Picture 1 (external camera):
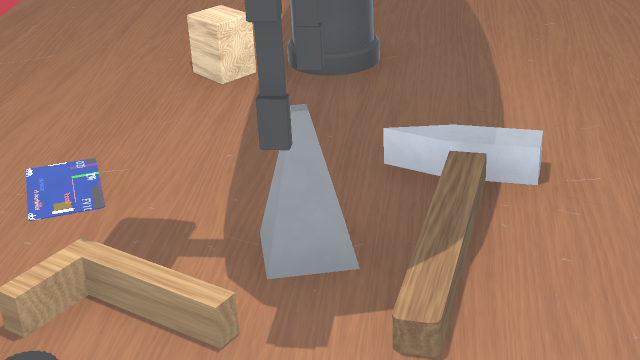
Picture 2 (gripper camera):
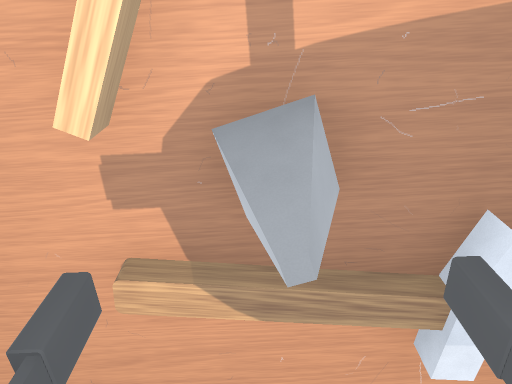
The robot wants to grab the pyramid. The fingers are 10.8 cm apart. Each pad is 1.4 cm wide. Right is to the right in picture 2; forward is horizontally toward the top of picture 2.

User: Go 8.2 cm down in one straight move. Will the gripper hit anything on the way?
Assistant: No.
